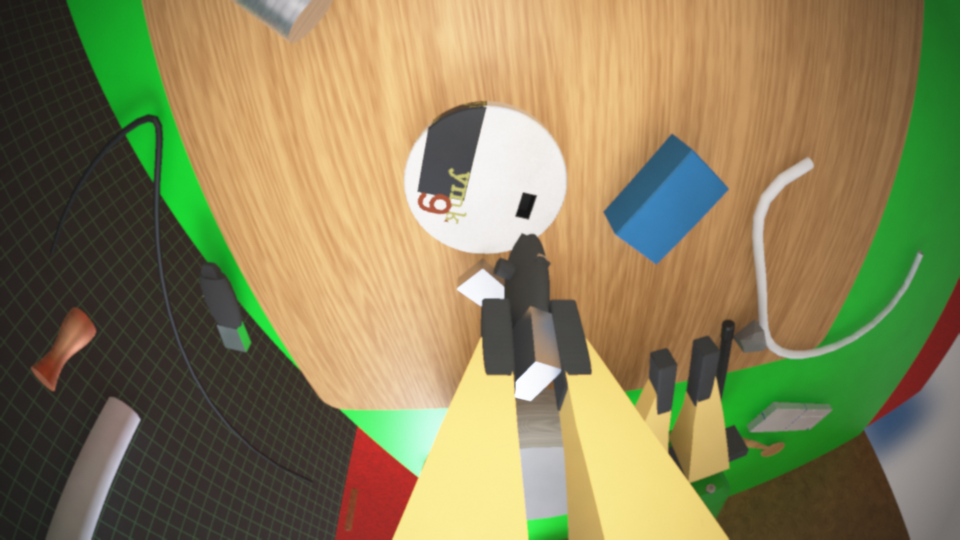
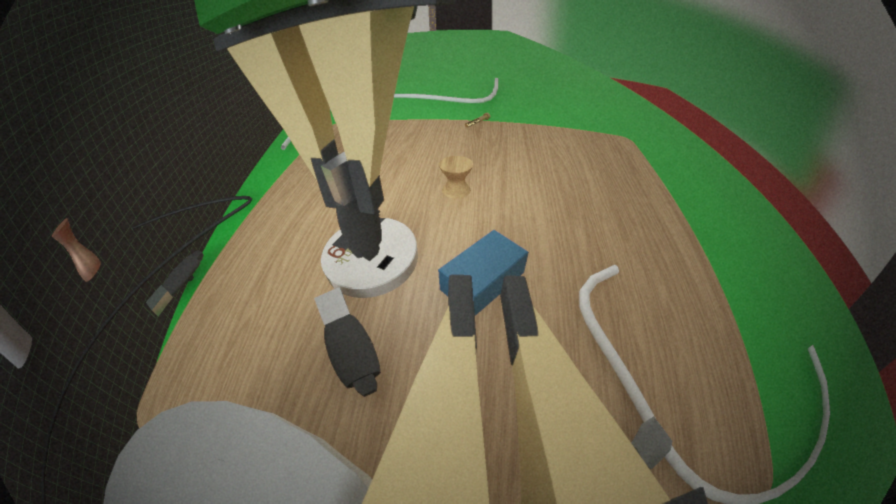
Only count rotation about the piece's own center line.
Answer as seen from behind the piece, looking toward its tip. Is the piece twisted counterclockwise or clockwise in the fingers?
Clockwise
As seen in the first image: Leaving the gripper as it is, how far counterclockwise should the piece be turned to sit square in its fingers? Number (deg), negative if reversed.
23
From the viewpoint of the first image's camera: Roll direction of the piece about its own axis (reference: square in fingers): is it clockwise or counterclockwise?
Clockwise
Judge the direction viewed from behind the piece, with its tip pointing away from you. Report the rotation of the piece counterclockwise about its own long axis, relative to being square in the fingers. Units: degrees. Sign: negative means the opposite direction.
-23
